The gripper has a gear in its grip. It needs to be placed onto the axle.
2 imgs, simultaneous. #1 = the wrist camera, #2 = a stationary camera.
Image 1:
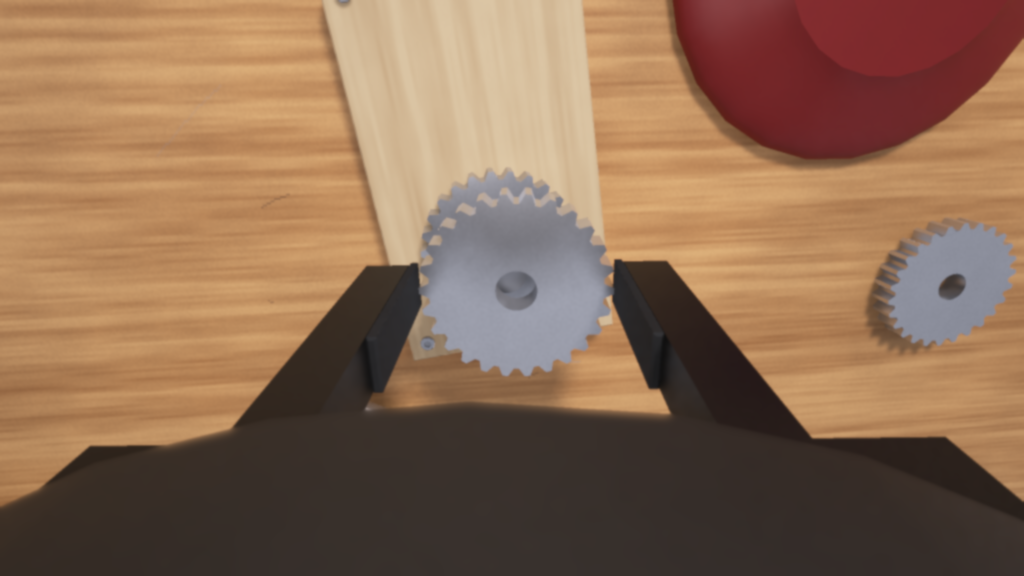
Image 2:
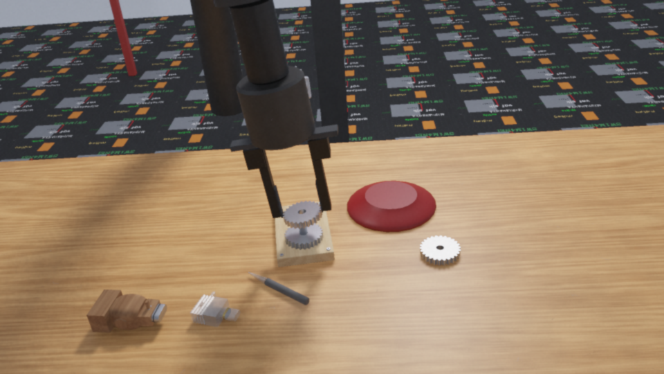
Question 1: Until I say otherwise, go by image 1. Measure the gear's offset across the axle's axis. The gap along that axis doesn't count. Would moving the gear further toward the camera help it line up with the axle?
Yes

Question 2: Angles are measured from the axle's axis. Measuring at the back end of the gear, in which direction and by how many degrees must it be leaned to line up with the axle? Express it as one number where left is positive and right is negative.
-6°

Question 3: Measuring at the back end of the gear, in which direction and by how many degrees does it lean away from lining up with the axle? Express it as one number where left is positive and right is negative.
+6°
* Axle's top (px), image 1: [507, 275]
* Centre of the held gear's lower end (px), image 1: [516, 279]
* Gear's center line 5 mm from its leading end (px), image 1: [516, 287]
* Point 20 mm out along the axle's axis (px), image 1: [515, 308]
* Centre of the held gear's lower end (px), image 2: [303, 217]
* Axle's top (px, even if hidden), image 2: [301, 219]
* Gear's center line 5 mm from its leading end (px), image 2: [302, 213]
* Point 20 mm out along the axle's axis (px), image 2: [300, 203]
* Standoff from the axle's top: 2 mm
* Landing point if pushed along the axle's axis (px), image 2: [303, 219]
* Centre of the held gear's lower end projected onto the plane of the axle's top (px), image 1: [515, 275]
